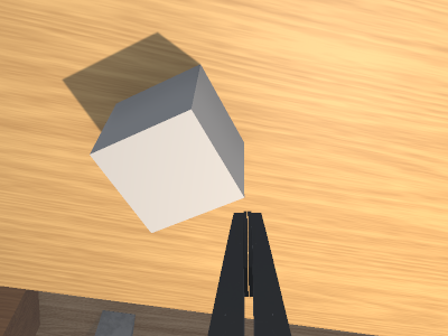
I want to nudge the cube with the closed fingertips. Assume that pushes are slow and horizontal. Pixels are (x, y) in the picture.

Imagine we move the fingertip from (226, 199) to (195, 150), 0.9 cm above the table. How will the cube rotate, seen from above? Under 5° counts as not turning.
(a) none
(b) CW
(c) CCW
a
